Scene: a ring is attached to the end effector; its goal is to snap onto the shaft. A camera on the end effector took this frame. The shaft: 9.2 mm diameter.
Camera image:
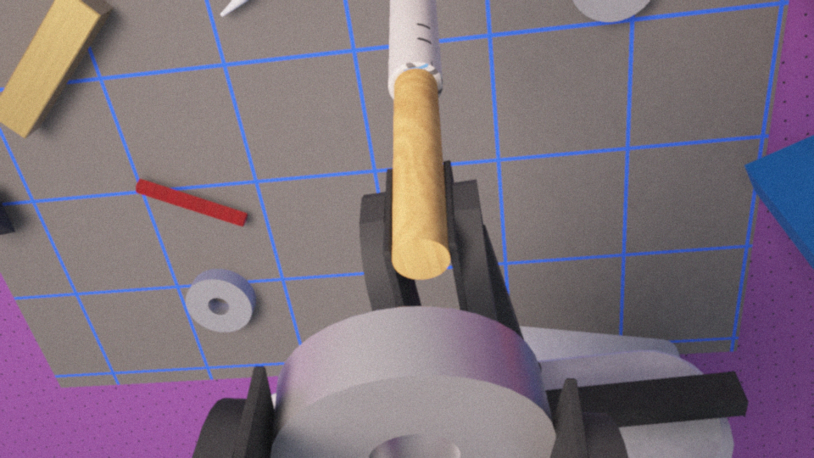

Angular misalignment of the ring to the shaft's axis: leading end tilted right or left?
Left
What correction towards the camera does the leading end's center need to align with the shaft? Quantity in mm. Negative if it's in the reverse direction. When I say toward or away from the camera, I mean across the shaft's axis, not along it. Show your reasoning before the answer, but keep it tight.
Leading end at [409, 390], shaft at [421, 260]
Gap along the axis ≈ 23.4 mm
Pushed straight on, it lands at [407, 264]
Its miss has a component of 4.1 px away from the camera
Scale that way ≈ 4.33 px/mm
Offset = 4.1 / 4.33 = 0.9 mm
Final answer: 0.9
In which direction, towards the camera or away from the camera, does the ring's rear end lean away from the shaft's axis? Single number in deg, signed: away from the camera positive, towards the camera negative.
0
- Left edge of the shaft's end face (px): [392, 260]
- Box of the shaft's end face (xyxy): [392, 239, 450, 279]
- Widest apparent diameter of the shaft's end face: 58 px
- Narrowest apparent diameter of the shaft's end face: 40 px
